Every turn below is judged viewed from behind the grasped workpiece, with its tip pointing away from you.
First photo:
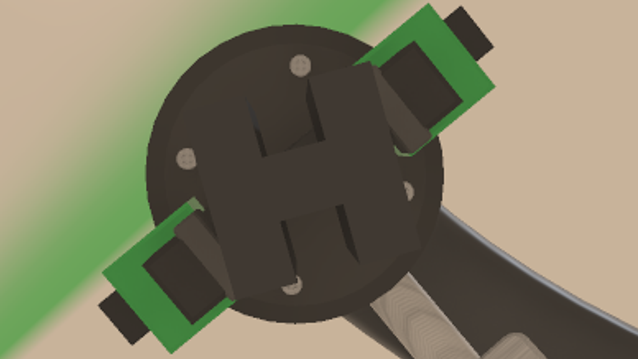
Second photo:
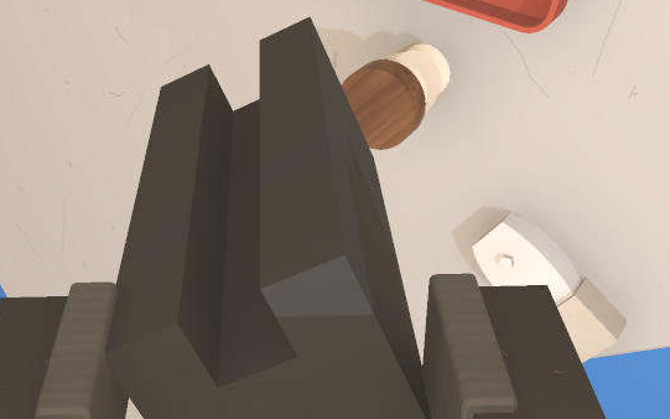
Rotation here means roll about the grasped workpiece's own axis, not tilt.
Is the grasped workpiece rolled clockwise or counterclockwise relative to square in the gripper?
counterclockwise
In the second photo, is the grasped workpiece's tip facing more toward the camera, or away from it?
away
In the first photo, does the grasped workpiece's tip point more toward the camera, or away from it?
toward
